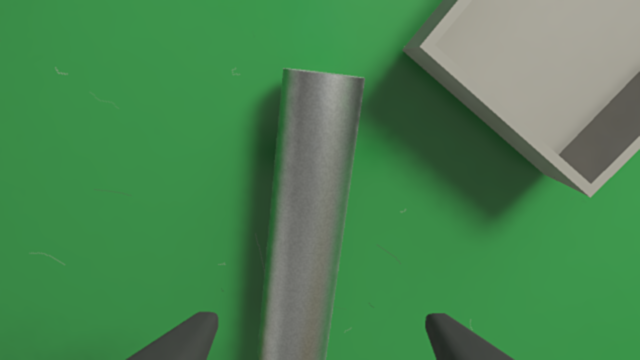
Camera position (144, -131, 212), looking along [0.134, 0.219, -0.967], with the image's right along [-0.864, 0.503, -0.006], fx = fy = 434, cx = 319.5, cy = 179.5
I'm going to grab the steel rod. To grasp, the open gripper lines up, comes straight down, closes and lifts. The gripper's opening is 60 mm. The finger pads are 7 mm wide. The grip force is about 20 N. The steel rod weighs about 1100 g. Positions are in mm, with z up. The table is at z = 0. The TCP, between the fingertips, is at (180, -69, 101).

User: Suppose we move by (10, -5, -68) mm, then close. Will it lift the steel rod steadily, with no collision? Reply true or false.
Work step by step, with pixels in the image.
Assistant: Open fingertips: (227, 234) and (363, 234)
Their height above the table: 33 mm
Way in: clear.
The fingers overlap it by 3 mm from their tips.
They meet a corner or a slope.
That's too steep for friction to hold.
Answer: false

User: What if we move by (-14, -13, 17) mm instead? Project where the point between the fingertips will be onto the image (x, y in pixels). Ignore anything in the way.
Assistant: (342, 295)

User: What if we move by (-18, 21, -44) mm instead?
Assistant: (389, 278)

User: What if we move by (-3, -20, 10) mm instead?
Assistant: (292, 278)
